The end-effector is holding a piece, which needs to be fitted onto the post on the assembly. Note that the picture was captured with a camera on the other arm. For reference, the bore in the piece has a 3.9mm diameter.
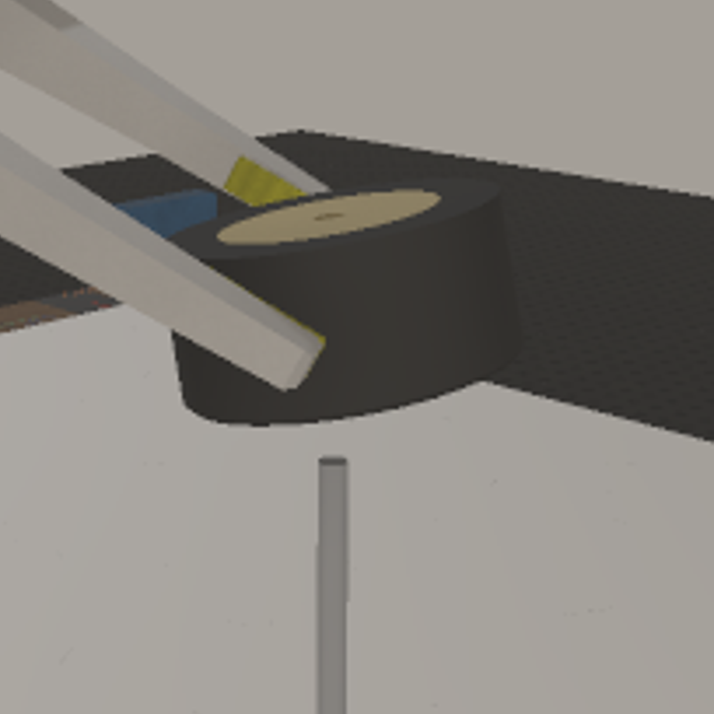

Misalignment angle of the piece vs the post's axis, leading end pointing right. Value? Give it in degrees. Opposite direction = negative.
+10
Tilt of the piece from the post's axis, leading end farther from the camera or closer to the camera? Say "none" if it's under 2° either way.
closer
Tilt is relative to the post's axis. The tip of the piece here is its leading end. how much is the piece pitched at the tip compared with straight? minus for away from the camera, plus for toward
+3°
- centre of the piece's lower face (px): [355, 372]
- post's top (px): [333, 461]
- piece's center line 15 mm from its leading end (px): [335, 252]
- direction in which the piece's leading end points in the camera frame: [0.17, 0.99, 0.01]
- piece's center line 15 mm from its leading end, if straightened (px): [356, 252]
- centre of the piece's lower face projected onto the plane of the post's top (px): [354, 462]
